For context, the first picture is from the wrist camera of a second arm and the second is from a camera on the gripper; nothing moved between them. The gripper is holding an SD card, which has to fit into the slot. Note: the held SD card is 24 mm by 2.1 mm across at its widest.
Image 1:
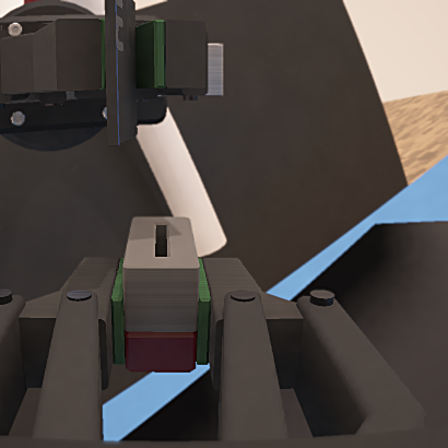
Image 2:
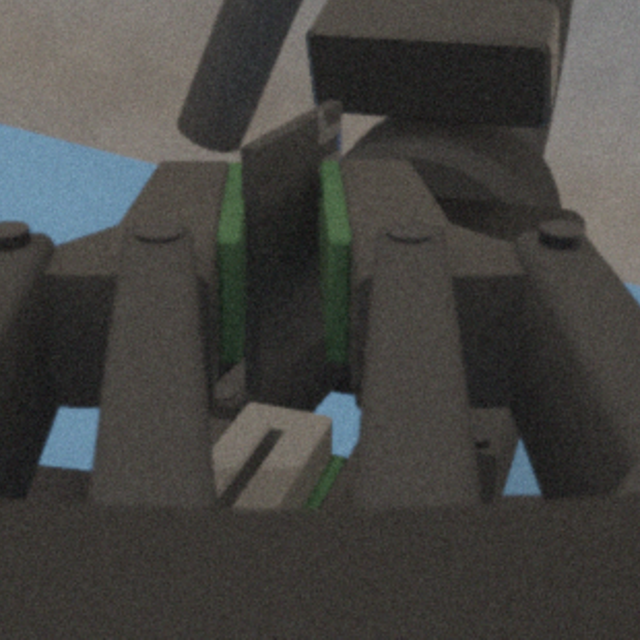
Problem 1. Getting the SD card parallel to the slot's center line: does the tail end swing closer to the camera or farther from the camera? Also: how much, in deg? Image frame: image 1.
Closer, 1°
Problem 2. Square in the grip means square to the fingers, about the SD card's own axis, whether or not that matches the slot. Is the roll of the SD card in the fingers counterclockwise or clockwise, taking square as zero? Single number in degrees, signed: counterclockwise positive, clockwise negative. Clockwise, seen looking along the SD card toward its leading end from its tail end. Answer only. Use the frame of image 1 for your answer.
-26
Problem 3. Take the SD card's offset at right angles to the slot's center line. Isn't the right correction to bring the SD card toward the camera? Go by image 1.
Yes
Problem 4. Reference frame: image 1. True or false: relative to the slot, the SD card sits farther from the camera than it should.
True
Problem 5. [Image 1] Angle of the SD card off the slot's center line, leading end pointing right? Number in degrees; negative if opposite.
1
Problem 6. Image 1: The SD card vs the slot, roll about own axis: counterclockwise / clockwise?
Clockwise
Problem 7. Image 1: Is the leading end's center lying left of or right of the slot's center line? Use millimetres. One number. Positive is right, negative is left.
-7.9
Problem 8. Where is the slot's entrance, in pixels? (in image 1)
(161, 237)
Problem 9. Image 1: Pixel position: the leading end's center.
(124, 140)
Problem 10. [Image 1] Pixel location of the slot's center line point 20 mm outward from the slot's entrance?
(161, 147)
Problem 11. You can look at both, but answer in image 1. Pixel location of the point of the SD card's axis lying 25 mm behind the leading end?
(121, 24)
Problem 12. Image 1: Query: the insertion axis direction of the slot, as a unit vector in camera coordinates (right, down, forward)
[0.00, 0.94, 0.34]
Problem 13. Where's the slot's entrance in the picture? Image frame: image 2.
(249, 466)
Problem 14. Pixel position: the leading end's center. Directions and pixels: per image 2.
(294, 354)
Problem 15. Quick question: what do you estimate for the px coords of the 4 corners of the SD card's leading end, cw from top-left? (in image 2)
(245, 393), (324, 317), (338, 320), (260, 397)
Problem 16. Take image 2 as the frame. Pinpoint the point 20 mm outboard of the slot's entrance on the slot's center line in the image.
(245, 346)
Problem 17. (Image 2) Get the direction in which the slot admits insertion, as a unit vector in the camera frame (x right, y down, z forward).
[0.01, 0.96, 0.26]
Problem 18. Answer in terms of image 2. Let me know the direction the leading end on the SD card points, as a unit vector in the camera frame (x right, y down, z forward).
[0.00, 0.96, 0.28]
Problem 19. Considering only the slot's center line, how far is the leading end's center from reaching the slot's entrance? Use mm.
21.3 mm
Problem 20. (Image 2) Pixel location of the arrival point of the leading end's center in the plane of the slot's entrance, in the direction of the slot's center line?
(295, 485)
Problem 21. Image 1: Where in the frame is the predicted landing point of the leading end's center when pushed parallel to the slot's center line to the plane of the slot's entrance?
(125, 234)
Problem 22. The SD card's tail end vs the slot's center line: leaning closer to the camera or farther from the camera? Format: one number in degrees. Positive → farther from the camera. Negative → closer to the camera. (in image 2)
-1
